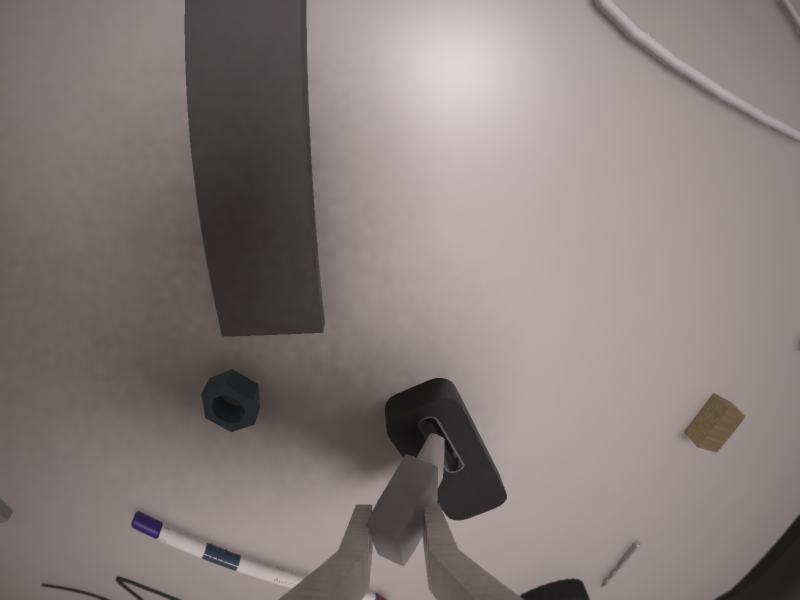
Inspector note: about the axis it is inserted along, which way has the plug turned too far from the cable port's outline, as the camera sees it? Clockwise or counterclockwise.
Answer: clockwise

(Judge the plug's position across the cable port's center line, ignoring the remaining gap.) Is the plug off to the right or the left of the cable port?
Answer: It's off to the left.

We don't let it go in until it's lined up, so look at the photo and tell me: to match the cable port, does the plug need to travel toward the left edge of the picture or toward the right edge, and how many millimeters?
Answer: Toward the right edge, 2.3 mm

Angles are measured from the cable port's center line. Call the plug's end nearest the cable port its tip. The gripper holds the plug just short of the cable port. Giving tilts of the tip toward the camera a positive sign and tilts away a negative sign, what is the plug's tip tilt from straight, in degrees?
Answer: +9°

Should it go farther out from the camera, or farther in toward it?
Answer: Farther out from the camera, 3.2 mm.

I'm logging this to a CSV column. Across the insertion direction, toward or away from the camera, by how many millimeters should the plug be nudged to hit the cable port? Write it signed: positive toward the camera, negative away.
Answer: -3.2

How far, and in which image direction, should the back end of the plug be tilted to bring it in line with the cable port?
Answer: 35° to the right

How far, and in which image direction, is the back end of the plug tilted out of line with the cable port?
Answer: 35° to the left

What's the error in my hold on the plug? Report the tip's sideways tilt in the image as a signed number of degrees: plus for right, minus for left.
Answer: 35°
